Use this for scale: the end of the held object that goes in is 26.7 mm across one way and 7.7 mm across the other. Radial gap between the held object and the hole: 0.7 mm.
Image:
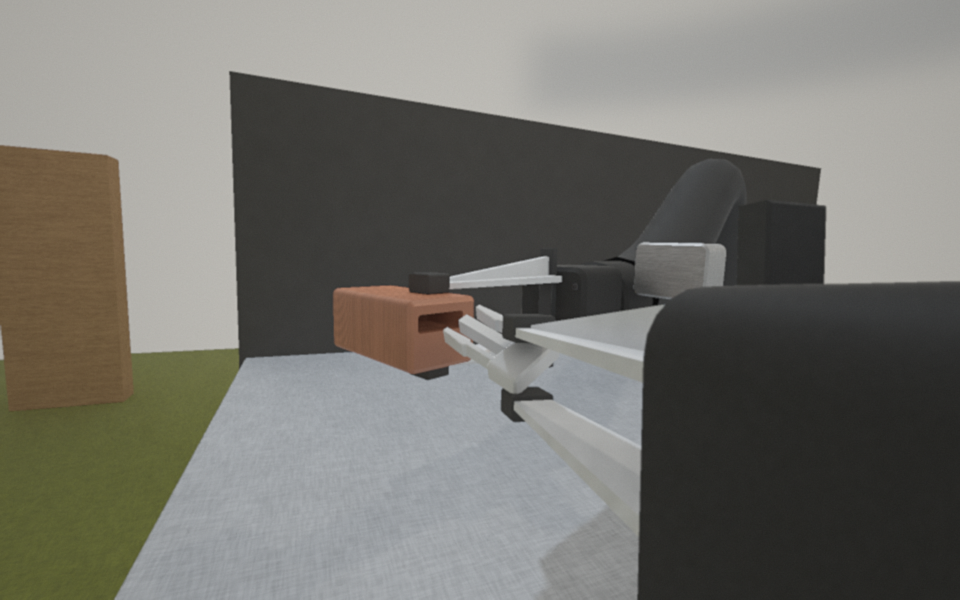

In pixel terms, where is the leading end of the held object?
(462, 323)

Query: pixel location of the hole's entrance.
(441, 321)

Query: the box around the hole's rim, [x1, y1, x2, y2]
[417, 310, 463, 334]

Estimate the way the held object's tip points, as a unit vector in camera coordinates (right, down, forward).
[-0.72, -0.38, 0.58]

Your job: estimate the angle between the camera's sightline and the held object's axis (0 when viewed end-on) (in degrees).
54 deg

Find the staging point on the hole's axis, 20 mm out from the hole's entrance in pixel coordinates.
(469, 327)

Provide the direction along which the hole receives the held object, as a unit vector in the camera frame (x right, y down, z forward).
[-0.69, -0.09, 0.72]

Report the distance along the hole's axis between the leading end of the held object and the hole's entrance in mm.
10.4 mm

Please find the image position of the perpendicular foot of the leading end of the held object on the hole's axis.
(455, 324)

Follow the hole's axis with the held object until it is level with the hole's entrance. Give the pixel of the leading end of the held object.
(448, 320)

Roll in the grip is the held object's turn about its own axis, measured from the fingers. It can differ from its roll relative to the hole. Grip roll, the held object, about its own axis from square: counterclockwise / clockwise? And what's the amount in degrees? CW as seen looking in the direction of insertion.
Counterclockwise, 32 deg

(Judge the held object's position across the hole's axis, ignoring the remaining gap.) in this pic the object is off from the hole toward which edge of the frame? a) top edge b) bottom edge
a

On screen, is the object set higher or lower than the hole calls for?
higher

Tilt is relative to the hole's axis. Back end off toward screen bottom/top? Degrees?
Toward screen bottom, 15°

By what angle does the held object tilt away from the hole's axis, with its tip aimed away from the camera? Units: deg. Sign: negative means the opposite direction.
-10

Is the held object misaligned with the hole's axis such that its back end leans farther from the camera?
Yes

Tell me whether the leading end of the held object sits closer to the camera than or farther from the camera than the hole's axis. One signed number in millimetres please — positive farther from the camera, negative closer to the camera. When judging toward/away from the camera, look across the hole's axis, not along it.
4.4

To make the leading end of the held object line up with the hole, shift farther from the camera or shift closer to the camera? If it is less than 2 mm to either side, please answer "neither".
Closer

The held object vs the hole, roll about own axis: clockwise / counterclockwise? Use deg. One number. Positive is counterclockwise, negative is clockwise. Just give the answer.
26

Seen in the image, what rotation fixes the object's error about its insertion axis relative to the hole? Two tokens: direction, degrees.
clockwise 26
